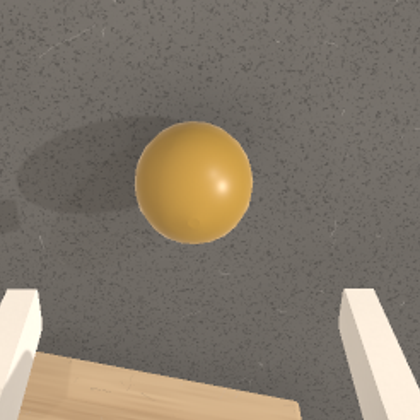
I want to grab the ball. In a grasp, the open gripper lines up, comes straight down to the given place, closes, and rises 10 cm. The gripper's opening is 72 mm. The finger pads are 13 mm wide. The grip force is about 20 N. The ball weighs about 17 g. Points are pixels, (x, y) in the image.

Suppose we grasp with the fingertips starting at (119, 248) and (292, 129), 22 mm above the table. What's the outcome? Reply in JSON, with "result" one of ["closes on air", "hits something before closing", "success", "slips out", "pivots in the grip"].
{"result": "success"}
